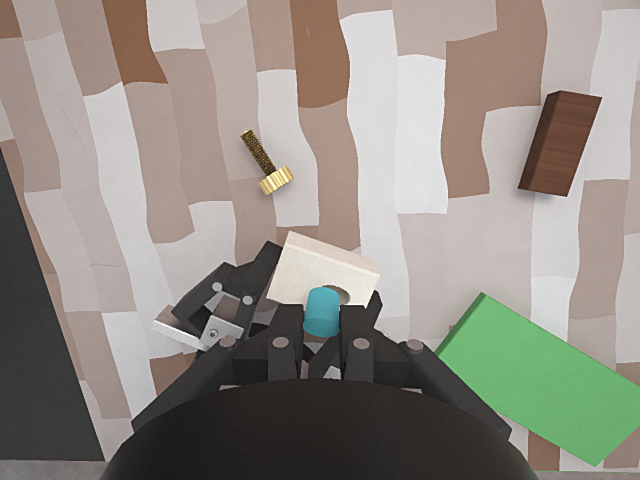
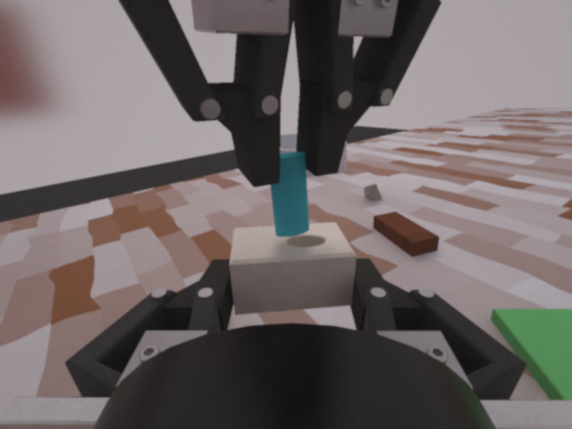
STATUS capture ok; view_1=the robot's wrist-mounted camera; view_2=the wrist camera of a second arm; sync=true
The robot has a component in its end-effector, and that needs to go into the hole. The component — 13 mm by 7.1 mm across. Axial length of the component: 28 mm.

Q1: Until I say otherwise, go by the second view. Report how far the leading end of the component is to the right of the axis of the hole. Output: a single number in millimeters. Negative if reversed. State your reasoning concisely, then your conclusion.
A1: Tip at (292, 231), hole at (305, 240)
Gap along the axis ≈ 3.8 mm
Pushed straight in, it lands at (292, 240)
Its miss has a component of 13.3 px left
Scale that way ≈ 2.67 px/mm
Offset = 13.3 / 2.67 = 5.0 mm
Final answer: -5.0
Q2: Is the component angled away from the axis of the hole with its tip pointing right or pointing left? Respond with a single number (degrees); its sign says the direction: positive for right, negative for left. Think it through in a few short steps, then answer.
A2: Tip at (292, 231)
20 mm back along its center line: (288, 179)
If it were straight, that would be at (292, 179)
The difference has a component of 3.6 px left
At about 2.92 px/mm, that's 3.6 / 2.92 = 1.2 mm
Its rear end leans asin(1.2 / 20) = 3° that way, so its tip points right
Final answer: +3
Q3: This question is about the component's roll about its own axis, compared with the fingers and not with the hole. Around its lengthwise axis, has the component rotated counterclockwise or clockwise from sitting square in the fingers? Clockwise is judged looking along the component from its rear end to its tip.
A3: Clockwise
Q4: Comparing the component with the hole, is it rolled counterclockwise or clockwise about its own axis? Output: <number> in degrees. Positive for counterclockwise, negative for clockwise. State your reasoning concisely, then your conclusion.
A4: Across its tip, its midline runs from (276, 235) to (308, 228)
Matched to the hole, that would run from (275, 233) to (309, 229)
So it's rolled about 11° counterclockwise
Final answer: +11
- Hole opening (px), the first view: (334, 295)
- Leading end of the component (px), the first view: (324, 295)
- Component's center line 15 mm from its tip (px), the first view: (322, 310)
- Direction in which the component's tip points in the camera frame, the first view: [0.06, -0.25, 0.97]
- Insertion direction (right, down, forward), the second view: [0.02, 0.91, 0.41]
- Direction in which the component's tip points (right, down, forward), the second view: [0.08, 0.91, 0.41]
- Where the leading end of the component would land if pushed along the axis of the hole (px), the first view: (323, 291)
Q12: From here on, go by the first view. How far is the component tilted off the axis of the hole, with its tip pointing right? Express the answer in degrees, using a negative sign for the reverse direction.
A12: +3
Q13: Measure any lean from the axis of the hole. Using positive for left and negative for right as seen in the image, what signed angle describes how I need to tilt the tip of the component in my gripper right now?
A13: 3°
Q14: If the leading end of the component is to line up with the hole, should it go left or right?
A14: Right
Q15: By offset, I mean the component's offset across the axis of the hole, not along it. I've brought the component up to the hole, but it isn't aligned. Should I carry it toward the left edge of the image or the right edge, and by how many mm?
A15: The right edge, 4.3 mm
